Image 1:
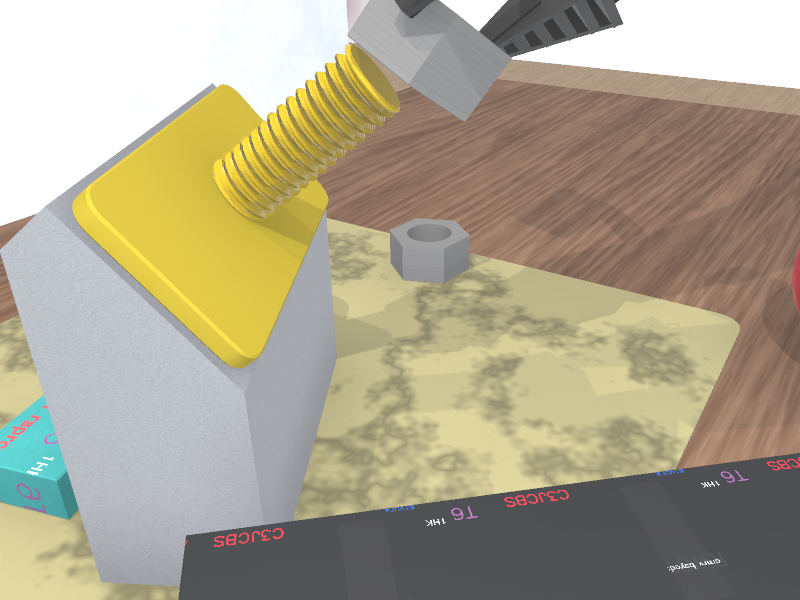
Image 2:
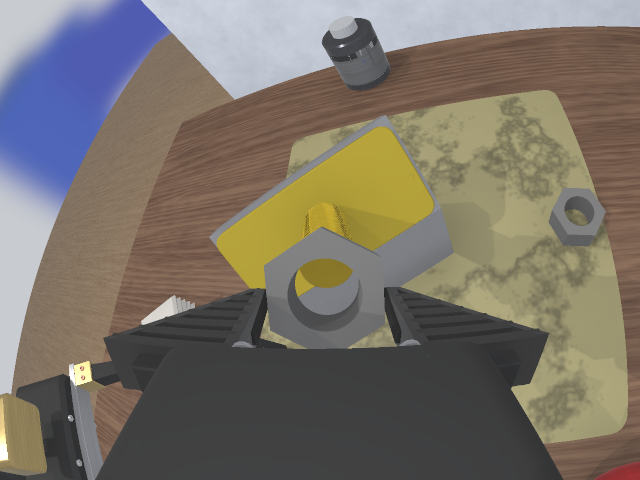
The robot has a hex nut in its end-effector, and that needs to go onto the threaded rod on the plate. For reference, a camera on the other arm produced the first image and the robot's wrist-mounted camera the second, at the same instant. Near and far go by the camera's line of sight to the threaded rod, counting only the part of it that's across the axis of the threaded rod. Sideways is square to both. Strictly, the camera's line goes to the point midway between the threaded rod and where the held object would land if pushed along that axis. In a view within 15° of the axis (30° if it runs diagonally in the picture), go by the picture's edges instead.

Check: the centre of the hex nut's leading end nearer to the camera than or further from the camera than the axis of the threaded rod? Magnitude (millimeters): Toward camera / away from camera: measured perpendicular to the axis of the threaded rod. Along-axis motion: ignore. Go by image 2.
further, 5.6 mm

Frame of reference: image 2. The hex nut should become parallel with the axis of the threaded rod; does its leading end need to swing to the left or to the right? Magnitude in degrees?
left, 1.8°

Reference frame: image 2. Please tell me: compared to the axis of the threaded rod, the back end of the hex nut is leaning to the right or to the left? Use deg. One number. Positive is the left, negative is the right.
1.8

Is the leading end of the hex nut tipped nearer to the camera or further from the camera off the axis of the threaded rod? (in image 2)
further
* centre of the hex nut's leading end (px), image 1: (405, 75)
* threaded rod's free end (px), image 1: (375, 76)
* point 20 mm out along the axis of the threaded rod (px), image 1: (431, 29)
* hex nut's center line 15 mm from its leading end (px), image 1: (438, 28)
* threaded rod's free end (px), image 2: (326, 263)
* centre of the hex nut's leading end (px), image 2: (326, 284)
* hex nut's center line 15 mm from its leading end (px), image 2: (325, 292)
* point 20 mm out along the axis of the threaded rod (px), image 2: (326, 286)
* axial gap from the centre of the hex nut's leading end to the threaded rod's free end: 7.4 mm
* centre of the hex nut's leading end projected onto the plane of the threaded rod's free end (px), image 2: (326, 275)
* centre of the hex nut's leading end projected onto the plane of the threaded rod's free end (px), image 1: (385, 92)
